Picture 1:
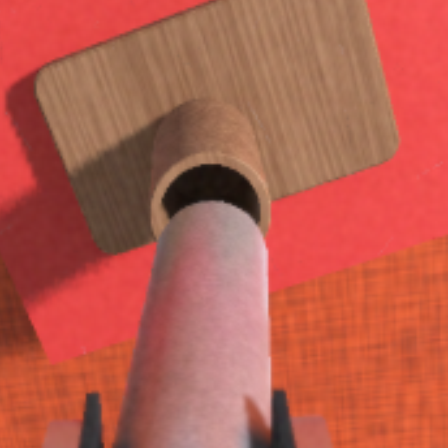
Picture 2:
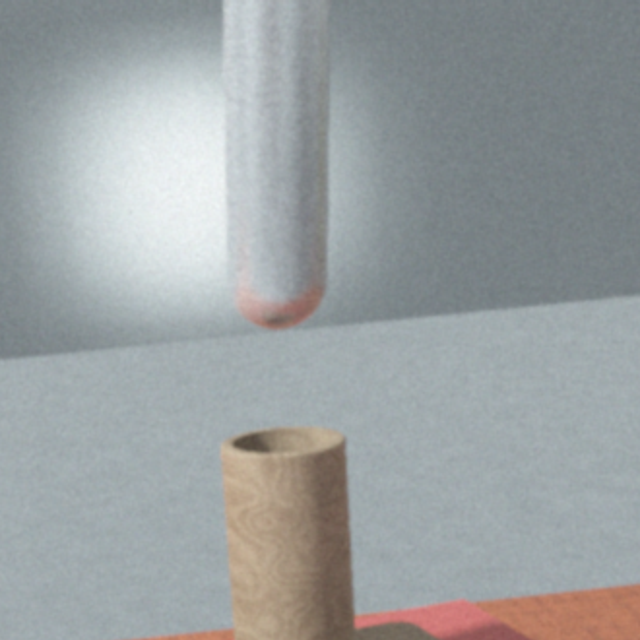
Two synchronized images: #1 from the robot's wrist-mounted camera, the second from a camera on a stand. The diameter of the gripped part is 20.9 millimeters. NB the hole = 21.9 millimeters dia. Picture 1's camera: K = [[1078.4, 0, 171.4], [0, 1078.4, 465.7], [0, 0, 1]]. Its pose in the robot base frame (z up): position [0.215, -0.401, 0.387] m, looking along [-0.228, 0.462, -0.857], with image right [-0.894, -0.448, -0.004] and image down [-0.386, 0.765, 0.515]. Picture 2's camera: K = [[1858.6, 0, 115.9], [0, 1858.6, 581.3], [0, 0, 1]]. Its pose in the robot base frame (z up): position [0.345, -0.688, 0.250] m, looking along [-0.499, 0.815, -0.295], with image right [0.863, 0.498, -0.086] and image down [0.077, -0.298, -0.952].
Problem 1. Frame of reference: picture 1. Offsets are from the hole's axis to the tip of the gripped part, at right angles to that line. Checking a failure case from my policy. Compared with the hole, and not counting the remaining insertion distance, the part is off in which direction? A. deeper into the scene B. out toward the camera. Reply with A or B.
B
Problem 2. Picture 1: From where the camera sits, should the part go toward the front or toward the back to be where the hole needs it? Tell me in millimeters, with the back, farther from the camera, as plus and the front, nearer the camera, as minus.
+2.9 mm
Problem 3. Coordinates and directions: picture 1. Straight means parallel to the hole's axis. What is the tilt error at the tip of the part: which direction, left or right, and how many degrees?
Right, 3°
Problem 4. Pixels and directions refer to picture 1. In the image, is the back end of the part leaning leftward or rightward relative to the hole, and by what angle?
Leftward, 3°
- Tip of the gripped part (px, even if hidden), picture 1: (212, 240)
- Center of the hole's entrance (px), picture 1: (210, 214)
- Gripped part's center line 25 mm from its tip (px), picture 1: (208, 288)
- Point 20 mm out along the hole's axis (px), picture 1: (212, 246)
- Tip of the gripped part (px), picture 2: (276, 327)
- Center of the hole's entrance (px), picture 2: (282, 440)
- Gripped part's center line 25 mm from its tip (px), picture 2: (276, 205)
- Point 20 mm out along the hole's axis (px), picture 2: (277, 347)
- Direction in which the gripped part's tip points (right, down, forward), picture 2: [0.03, 0.95, 0.30]
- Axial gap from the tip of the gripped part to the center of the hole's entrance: 24.7 mm
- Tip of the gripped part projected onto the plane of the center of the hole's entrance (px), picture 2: (284, 443)
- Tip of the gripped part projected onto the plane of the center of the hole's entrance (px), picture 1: (209, 201)
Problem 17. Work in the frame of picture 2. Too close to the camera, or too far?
Too close.
